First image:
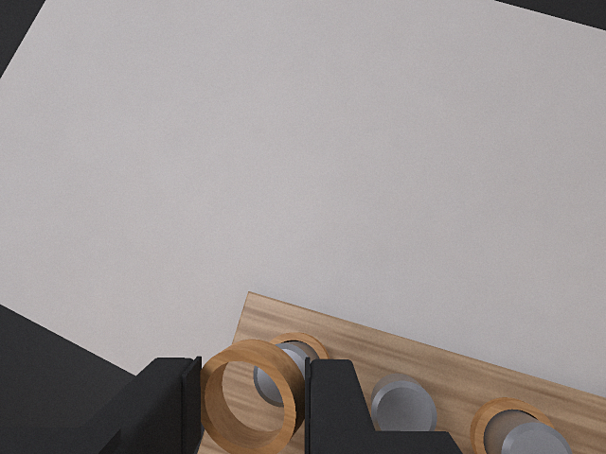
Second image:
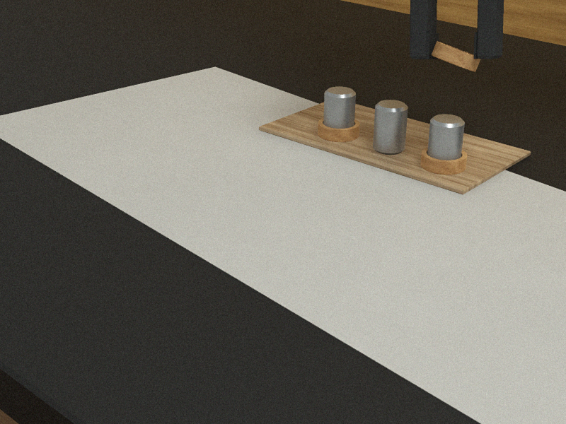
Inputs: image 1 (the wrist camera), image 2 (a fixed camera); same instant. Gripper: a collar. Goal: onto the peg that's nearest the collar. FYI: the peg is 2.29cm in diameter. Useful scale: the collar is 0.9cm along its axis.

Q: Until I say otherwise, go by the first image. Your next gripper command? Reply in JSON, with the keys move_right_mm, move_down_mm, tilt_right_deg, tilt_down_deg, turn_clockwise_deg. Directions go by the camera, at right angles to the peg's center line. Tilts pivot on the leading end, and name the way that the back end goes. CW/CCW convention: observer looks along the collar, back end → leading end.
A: {"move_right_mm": -0.1, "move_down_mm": -0.9, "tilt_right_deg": 13, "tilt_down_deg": -16, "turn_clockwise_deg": 0}
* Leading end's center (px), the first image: (258, 390)
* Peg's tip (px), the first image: (282, 375)
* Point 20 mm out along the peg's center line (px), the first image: (271, 380)
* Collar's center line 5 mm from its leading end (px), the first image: (250, 398)
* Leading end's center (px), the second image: (453, 63)
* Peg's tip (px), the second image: (447, 118)
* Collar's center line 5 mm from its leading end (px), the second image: (456, 56)
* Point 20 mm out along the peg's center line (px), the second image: (450, 90)
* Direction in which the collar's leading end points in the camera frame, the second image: [-0.34, 0.91, 0.25]
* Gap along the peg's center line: 37.9 mm
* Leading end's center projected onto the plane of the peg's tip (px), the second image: (447, 118)
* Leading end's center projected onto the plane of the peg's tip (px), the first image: (282, 377)
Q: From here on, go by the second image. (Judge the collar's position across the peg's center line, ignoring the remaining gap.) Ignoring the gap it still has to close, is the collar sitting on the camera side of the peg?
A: No
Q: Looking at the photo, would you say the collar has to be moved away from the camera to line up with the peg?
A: No
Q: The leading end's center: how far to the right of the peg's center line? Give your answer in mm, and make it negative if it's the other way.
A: 0.1
